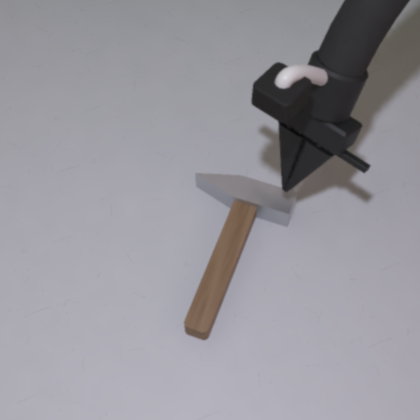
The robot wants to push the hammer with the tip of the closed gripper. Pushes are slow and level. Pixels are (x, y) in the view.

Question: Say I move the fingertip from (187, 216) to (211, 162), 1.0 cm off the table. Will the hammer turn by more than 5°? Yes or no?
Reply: Yes
